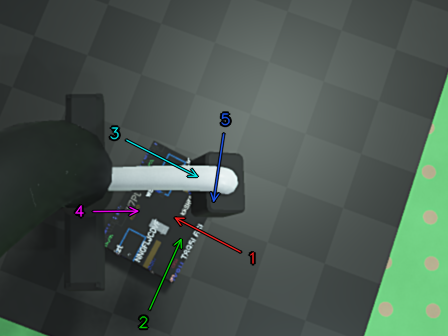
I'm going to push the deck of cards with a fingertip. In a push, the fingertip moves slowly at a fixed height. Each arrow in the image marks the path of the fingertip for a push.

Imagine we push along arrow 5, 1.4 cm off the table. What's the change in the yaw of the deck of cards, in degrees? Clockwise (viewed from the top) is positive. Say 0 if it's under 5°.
23
